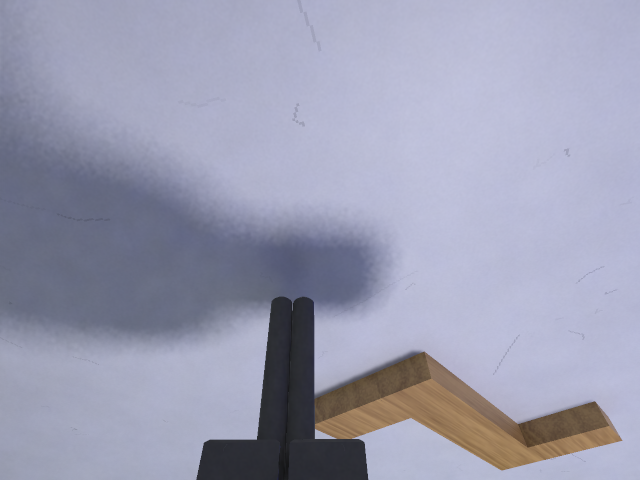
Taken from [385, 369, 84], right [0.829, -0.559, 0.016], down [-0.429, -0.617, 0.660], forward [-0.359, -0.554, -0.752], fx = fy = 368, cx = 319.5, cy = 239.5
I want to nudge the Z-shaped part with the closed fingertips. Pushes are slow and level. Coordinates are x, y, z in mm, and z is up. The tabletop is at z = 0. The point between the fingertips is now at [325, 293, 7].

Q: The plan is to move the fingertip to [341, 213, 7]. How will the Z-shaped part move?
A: It slides along with almost no turn.

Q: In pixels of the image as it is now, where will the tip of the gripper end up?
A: [434, 389]
